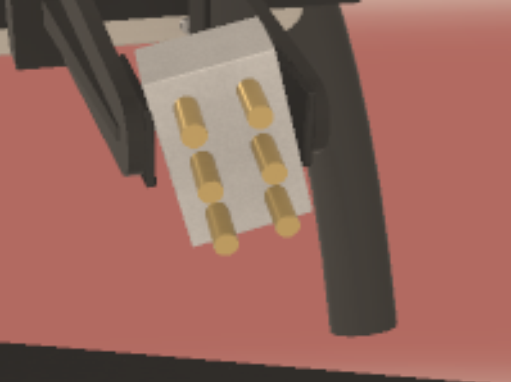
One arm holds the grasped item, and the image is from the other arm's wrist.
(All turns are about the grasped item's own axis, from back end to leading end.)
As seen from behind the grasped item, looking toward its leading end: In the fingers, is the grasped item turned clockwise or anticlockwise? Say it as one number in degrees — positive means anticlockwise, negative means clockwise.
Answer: -14

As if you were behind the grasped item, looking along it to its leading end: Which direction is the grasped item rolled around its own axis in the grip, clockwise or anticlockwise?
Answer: clockwise

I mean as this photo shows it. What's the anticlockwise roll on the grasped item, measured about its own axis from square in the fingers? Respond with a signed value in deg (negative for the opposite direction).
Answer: 14

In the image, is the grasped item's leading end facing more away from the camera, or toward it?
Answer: toward
